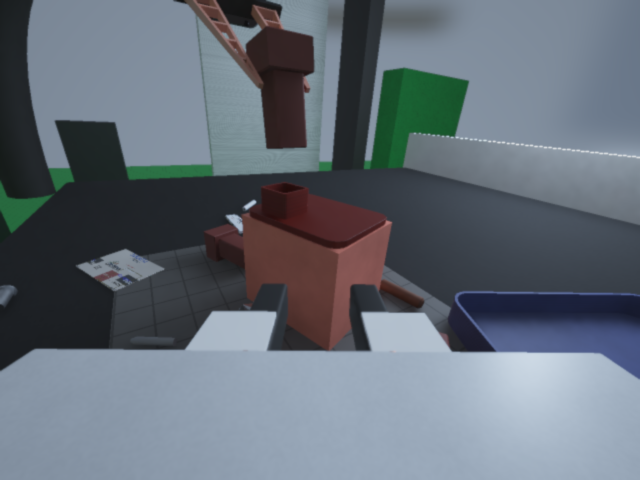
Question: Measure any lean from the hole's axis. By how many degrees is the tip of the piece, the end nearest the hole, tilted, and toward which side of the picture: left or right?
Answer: 5° to the right
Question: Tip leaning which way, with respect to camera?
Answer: Toward the camera.
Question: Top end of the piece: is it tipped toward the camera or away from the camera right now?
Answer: away
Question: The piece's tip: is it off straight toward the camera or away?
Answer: Toward, by 6°.
